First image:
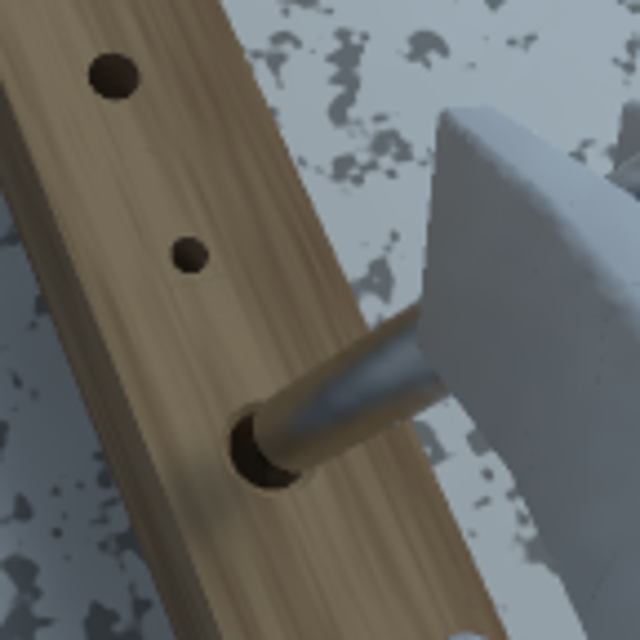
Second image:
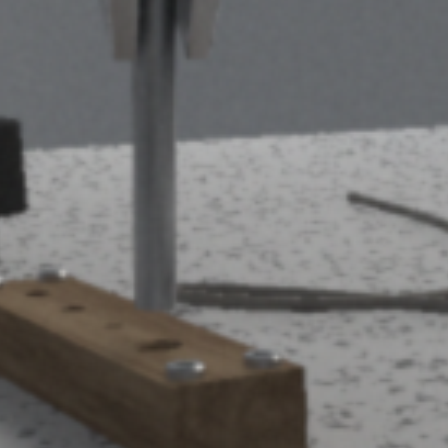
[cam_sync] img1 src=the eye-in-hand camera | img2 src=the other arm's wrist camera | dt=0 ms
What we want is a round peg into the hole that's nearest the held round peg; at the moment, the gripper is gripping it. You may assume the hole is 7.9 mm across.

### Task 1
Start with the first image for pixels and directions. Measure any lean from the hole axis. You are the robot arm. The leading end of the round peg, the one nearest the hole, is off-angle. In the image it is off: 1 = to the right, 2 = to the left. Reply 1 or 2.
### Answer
2

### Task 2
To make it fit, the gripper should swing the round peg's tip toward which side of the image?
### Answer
Right

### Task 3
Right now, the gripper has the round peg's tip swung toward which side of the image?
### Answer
Left
